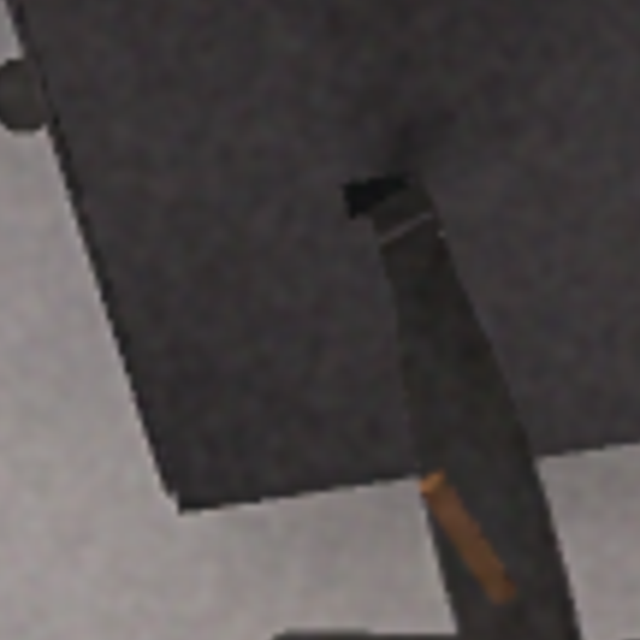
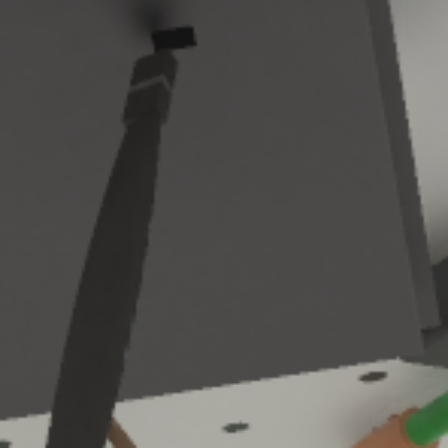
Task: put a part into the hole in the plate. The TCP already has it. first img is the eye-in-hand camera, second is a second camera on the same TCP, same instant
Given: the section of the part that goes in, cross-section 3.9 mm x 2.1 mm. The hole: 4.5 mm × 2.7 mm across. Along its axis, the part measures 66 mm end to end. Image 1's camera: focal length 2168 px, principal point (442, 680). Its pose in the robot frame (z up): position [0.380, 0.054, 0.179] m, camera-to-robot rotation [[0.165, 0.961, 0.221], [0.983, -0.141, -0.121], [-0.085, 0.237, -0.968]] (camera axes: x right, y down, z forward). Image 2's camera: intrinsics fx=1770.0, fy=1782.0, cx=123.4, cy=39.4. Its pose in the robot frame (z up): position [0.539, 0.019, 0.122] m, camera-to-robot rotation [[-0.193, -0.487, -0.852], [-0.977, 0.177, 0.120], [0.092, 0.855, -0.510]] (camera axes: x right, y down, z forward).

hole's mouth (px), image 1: (376, 195)
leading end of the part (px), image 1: (402, 205)
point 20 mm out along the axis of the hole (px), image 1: (367, 343)
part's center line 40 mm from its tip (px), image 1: (492, 534)
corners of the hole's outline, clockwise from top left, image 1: (340, 183), (405, 172), (412, 207), (348, 218)
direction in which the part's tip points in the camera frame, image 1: [-0.13, -0.61, 0.78]
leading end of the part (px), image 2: (156, 60)
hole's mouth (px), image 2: (173, 39)
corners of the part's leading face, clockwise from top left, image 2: (135, 59), (168, 46), (178, 62), (145, 74)
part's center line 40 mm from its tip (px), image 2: (98, 337)
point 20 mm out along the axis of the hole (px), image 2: (178, 157)
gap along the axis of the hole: 2.8 mm
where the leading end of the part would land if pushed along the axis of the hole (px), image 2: (156, 45)
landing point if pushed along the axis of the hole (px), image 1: (403, 186)
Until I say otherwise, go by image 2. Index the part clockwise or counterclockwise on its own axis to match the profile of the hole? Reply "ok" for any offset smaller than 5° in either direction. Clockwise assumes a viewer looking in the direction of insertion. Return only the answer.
clockwise
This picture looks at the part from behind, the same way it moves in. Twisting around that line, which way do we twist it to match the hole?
Clockwise.
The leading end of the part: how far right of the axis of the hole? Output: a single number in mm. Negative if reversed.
-1.8
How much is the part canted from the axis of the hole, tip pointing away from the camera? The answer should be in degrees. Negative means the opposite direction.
-1
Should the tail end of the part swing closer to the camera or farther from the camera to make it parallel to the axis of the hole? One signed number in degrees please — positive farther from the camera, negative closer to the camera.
-1
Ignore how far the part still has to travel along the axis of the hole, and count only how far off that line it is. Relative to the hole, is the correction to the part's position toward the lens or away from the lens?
Toward the lens
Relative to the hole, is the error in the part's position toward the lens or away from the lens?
Away from the lens
